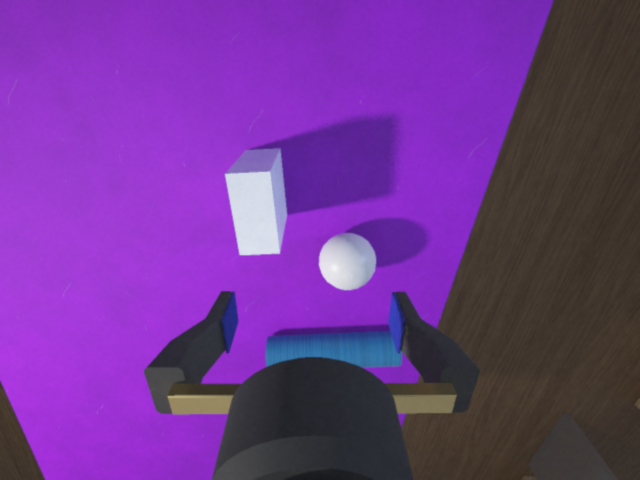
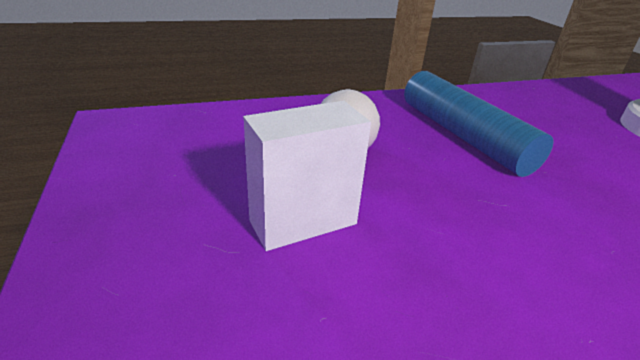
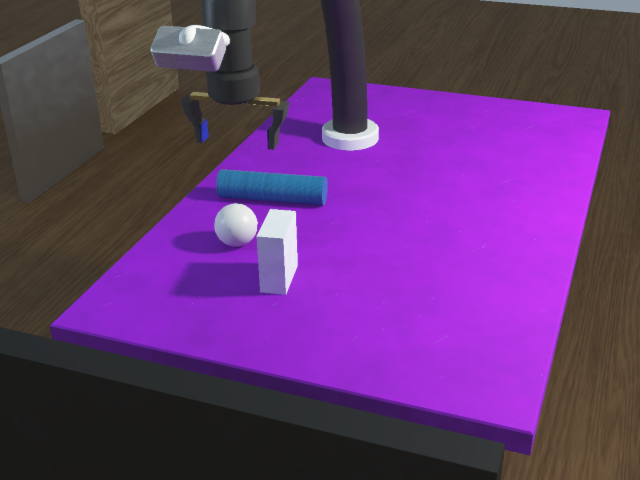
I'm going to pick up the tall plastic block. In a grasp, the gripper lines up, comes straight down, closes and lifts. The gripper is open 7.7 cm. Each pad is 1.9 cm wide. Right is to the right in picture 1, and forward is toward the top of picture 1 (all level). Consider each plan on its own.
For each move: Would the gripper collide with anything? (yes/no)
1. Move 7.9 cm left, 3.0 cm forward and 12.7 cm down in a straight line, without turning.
yes
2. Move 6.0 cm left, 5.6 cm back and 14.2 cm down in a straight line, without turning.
no
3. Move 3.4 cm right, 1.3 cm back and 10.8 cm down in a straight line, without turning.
no
